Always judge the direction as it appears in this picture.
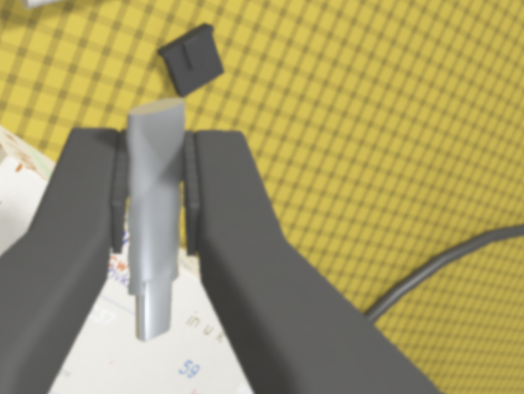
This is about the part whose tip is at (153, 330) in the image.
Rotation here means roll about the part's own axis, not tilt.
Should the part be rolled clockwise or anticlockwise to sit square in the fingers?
clockwise
